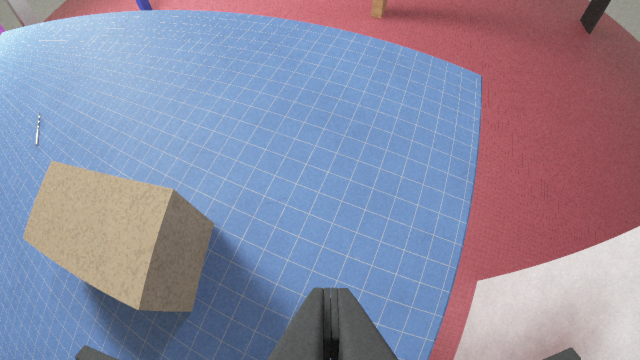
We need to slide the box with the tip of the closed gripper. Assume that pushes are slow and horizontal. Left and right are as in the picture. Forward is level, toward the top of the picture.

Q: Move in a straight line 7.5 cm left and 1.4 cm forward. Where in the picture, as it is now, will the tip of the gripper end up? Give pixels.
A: (147, 250)

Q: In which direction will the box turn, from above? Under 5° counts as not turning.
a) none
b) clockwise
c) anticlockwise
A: a
